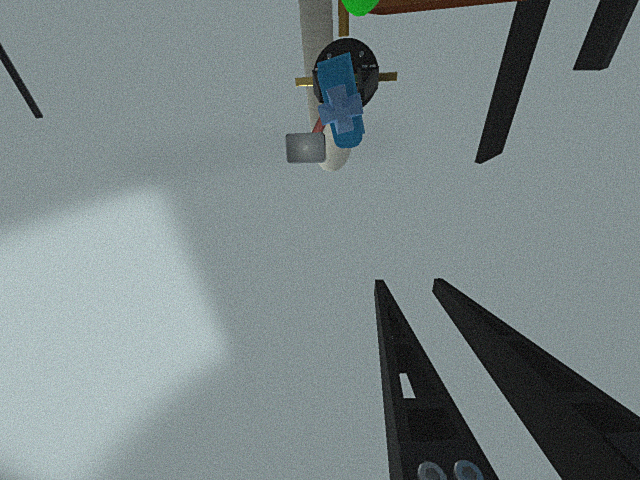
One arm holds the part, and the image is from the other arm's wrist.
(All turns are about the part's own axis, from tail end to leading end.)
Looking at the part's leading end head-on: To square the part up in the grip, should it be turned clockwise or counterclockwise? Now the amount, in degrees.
13 degrees clockwise
